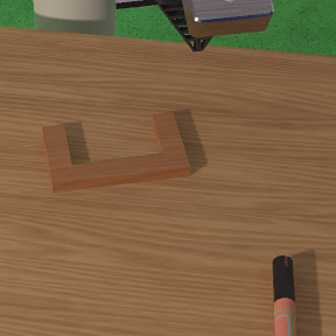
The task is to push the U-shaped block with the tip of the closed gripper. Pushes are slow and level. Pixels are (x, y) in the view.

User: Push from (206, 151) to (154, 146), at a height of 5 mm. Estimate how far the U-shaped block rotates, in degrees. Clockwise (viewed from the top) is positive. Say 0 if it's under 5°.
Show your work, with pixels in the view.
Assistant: In the view, it goes mostly left.
The center of mass is at (116, 158).
The push's line passes above the center of mass.
Pushing left, above the center of mass, turns it counterclockwise.
Answer: -9
